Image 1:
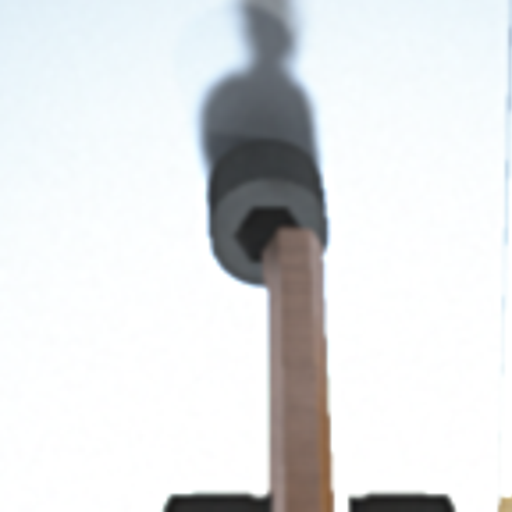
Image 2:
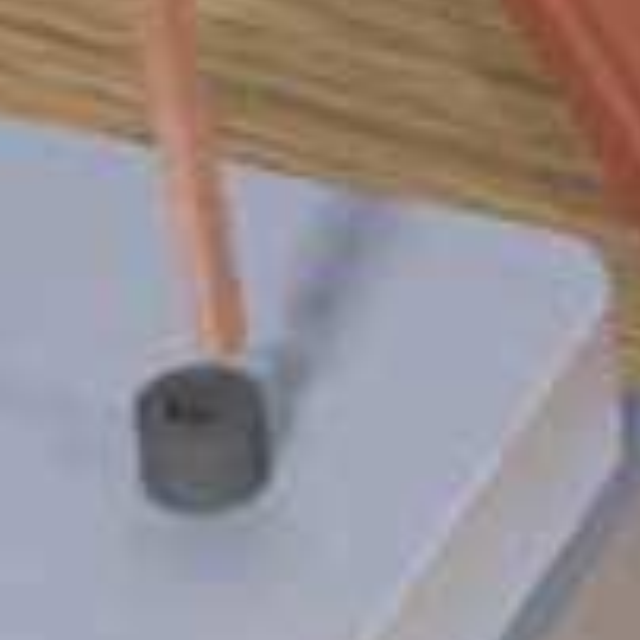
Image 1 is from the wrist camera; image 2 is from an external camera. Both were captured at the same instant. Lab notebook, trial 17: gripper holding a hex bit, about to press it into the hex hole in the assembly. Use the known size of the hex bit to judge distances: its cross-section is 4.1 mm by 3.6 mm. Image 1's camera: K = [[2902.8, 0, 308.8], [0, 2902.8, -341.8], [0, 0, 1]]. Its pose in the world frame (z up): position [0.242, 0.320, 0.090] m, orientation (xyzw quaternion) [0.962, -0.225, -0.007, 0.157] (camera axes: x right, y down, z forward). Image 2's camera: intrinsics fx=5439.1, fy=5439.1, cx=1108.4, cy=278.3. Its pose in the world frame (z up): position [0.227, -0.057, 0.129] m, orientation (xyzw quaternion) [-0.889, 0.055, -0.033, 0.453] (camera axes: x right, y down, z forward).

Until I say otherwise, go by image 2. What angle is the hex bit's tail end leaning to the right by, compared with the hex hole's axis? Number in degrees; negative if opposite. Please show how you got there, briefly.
Tip at (221, 345)
20 mm back along its center line: (178, 92)
If it were straight, that would be at (193, 89)
The difference has a component of 15.8 px to the left
At about 16.22 px/mm, that's 15.8 / 16.22 = 1.0 mm
Its tail end leans asin(1.0 / 20) = 3° that way, so its tip points to the right
Answer: -3

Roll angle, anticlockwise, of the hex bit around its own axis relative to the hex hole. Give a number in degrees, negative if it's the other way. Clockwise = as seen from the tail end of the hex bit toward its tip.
0

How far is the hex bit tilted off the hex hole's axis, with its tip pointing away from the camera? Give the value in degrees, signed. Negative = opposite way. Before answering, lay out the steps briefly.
If it were straight, the hex bit would be seen about 54° from end-on
It's seen about 53° from end-on
Its tail end leans 54 - 53 = 1° nearer to the camera, so its tip points further from the camera
Answer: 1
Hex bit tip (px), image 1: (294, 250)
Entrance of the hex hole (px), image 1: (269, 235)
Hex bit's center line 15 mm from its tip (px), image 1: (298, 378)
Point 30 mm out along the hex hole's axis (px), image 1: (292, 489)
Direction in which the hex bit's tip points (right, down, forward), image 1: [-0.02, -0.33, 0.94]
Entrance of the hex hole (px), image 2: (198, 403)
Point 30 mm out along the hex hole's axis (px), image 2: (155, 16)
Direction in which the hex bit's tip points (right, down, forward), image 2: [0.04, 0.80, 0.60]
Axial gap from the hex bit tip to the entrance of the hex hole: 4.2 mm
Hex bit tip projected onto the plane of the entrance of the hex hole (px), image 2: (227, 397)
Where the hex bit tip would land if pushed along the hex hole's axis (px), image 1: (291, 219)

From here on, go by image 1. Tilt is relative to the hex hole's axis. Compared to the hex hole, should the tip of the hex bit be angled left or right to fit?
Left.

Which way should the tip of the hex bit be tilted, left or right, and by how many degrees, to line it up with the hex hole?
Left, 2 degrees
